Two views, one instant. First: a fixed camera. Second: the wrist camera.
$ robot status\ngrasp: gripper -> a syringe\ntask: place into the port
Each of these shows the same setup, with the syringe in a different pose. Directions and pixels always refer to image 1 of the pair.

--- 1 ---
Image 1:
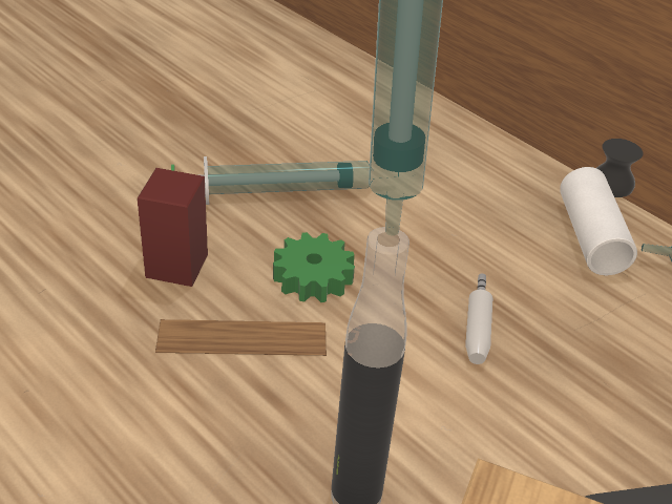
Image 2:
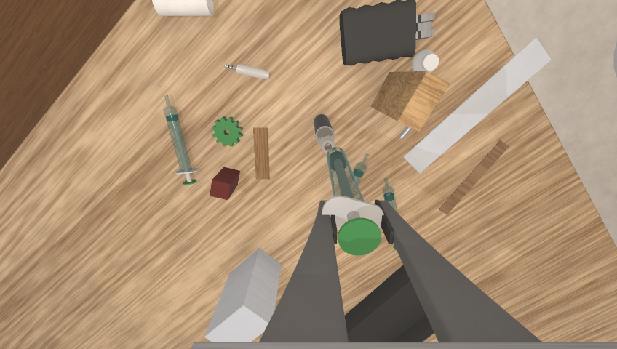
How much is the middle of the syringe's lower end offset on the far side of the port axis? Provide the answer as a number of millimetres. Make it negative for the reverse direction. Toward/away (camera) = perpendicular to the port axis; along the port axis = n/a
-4
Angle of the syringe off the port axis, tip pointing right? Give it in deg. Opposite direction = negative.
+2
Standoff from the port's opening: 6 mm

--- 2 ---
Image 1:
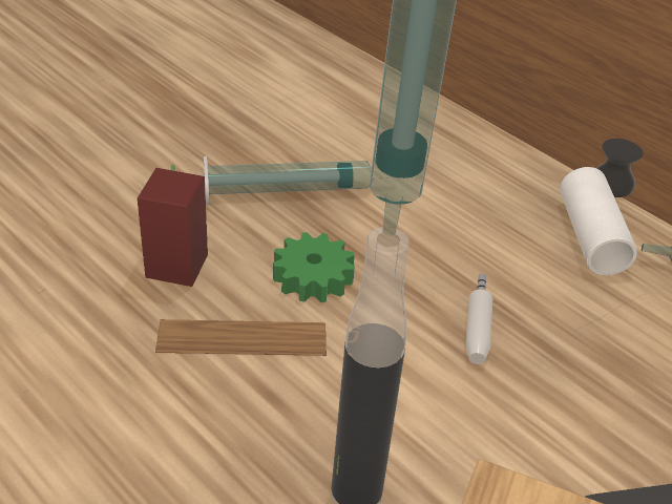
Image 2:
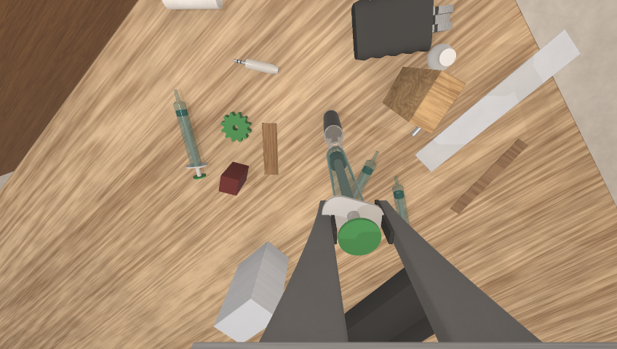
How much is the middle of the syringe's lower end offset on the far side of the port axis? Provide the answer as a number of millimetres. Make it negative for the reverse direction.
+1
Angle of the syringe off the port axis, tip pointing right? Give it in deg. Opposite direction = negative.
-1
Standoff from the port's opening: 1 mm
